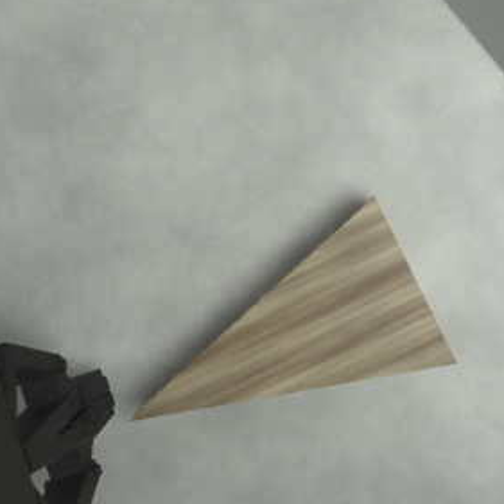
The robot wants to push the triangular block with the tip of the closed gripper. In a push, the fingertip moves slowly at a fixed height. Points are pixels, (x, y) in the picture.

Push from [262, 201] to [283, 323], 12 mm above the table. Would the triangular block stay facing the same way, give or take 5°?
No
